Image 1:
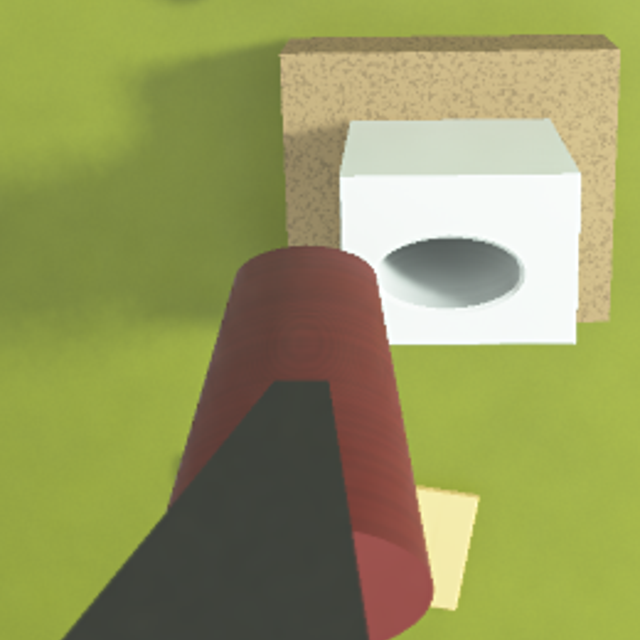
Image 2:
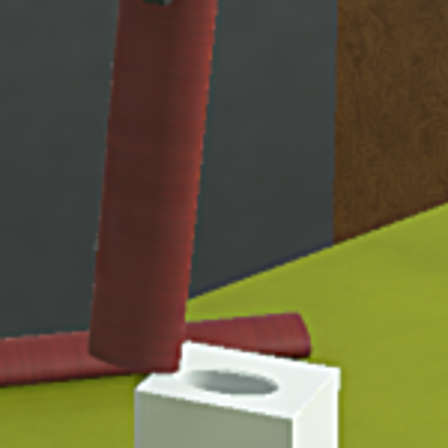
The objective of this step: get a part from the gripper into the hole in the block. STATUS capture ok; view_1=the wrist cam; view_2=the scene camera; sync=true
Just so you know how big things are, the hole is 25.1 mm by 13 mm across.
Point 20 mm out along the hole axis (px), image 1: (452, 314)
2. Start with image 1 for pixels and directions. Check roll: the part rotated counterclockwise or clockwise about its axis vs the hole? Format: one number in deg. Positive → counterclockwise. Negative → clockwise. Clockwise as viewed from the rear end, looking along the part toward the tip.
-1
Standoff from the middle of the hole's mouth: 1 mm
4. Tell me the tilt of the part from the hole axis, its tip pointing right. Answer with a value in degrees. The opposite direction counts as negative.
-3
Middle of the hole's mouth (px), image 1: (448, 274)
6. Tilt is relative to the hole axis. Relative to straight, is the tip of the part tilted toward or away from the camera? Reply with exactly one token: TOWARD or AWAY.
AWAY
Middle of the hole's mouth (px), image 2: (226, 380)
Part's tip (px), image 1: (306, 280)
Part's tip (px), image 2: (133, 360)
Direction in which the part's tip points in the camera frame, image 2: [-0.10, 0.96, 0.27]
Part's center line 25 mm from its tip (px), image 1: (304, 318)
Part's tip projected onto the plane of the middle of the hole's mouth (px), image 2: (133, 364)
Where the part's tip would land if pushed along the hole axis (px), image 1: (306, 278)
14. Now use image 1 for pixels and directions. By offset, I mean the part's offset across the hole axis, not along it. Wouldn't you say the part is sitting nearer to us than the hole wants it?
No
